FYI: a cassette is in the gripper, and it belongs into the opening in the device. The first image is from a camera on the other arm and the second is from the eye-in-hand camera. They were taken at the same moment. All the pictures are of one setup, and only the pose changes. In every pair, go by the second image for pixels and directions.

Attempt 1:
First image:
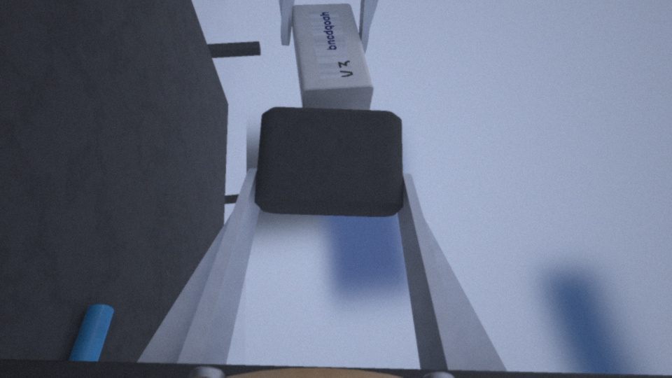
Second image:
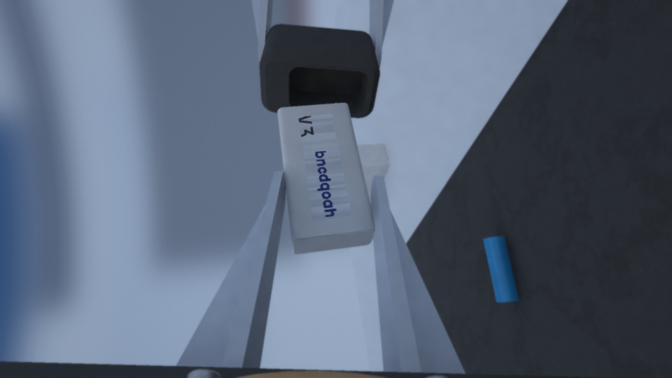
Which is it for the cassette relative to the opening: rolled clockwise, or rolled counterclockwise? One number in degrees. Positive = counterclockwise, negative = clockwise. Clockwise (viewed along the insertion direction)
3.0

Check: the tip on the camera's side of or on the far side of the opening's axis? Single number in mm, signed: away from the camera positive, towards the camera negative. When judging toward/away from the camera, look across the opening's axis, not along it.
5
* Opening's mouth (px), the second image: [327, 91]
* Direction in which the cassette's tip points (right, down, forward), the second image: [-0.16, -0.88, 0.45]

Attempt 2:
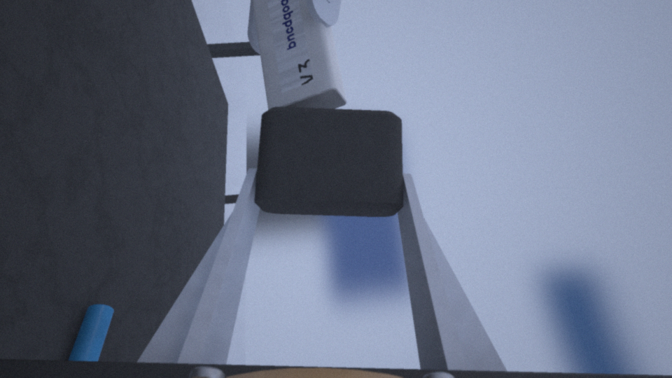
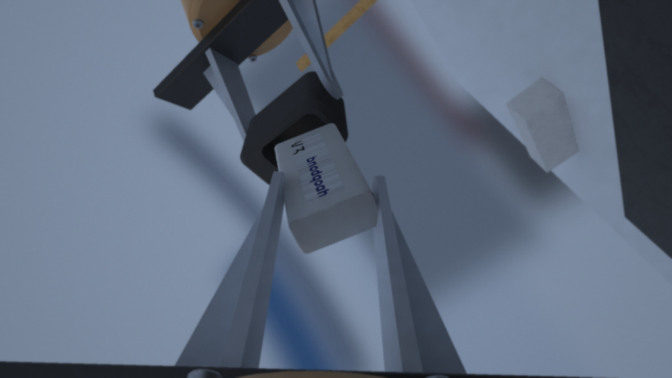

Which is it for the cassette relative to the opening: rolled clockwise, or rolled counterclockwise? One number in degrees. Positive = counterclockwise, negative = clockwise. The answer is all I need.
-21.8

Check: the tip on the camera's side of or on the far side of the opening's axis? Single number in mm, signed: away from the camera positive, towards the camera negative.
-3
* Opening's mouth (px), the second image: [298, 145]
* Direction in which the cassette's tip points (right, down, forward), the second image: [-0.22, -0.53, 0.82]

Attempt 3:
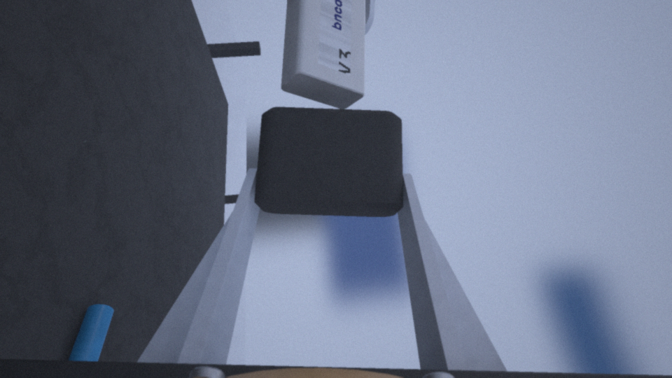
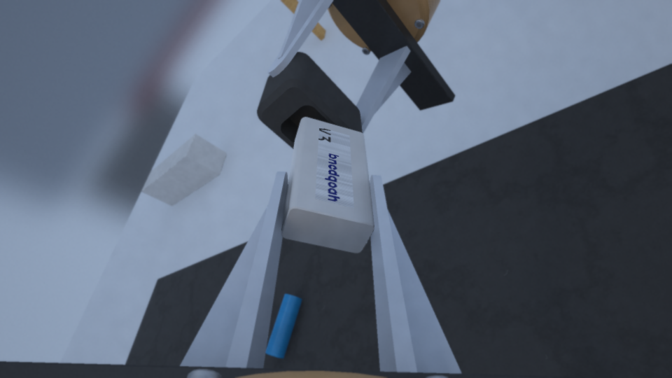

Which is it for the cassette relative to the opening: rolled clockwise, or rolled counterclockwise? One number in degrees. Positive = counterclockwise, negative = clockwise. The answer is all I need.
30.4

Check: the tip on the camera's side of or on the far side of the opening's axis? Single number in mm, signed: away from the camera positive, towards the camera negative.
-5
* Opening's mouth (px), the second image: [317, 138]
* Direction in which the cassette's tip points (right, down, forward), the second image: [0.00, -0.65, 0.76]

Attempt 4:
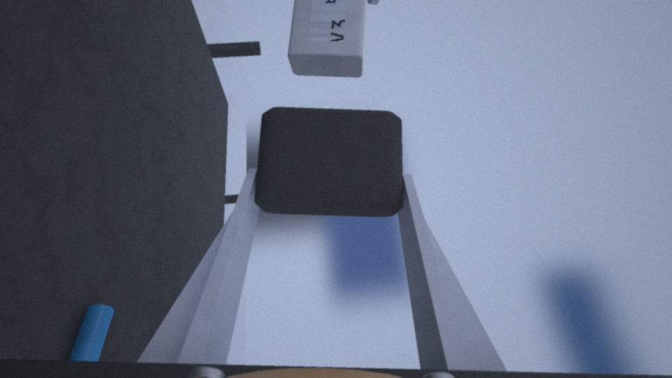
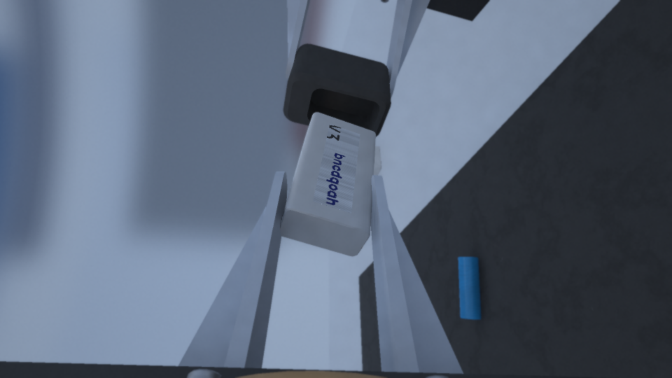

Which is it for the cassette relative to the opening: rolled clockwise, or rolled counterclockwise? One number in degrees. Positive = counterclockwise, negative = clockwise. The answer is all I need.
-4.8

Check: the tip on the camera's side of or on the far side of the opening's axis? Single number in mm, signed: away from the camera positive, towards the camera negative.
-3
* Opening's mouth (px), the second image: [342, 112]
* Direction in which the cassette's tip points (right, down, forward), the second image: [0.11, -0.69, 0.71]
